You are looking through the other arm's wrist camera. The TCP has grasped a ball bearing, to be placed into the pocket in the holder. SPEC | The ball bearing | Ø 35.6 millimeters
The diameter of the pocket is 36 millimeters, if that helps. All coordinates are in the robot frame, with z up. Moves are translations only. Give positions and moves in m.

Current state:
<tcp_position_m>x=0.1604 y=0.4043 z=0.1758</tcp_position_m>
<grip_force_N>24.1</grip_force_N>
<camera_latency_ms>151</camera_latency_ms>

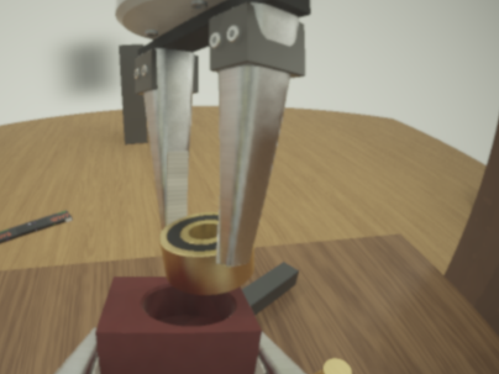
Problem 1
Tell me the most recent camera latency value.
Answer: 151 ms
